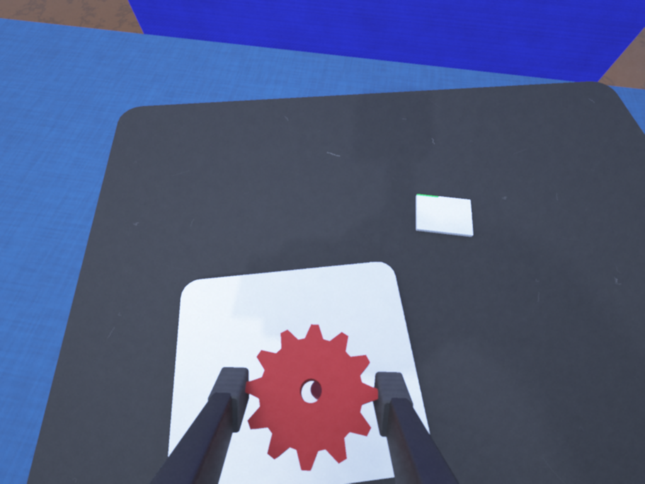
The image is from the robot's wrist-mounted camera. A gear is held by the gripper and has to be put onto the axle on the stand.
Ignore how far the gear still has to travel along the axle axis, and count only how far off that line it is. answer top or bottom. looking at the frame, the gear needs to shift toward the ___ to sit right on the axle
top
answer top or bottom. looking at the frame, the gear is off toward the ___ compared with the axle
bottom
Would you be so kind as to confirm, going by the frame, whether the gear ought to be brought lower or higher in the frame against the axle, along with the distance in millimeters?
Higher, 1.3 mm
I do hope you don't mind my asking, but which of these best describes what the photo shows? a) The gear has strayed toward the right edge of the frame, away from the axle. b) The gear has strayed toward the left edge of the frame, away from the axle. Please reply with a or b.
b
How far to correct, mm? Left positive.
-2.2 mm
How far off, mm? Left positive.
2.2 mm
